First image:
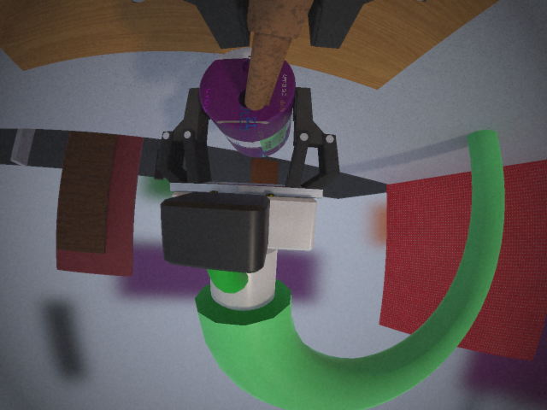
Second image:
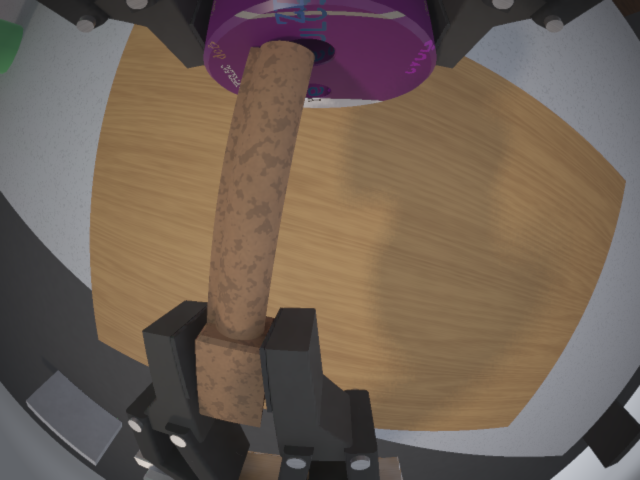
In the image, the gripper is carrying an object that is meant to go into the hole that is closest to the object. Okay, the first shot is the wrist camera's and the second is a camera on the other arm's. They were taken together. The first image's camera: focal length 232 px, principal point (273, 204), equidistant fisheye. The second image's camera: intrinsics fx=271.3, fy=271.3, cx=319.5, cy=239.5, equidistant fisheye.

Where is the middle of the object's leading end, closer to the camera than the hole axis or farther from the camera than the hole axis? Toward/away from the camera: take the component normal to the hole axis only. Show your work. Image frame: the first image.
The first image: tip at (255, 101), hole at (248, 97)
The second image: tip at (287, 53), hole at (307, 53)
Let g be the gap along the axis, d the offset away from the first image's camera, and s the offset to the right in the first image
s ≈ 2.8 mm
In the first image it looks -2.9 mm out along the axis: 0.46 g + 0.89 d - 0.02 s = -2.9
In the second image it looks 0.0 mm out along the axis: 0.86 g + 0.48 d + 0.18 s = 0.0
Solving: g = 1.7 mm, d = -4.1 mm
Final answer: Closer
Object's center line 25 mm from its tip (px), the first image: (260, 76)
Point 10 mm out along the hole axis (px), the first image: (246, 89)
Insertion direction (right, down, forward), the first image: [0.03, 0.00, 1.00]
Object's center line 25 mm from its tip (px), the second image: (261, 168)
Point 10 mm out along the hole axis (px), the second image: (306, 93)
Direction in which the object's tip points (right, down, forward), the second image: [0.19, -0.96, -0.20]
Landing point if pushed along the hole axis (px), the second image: (287, 47)
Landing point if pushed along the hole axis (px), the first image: (255, 102)
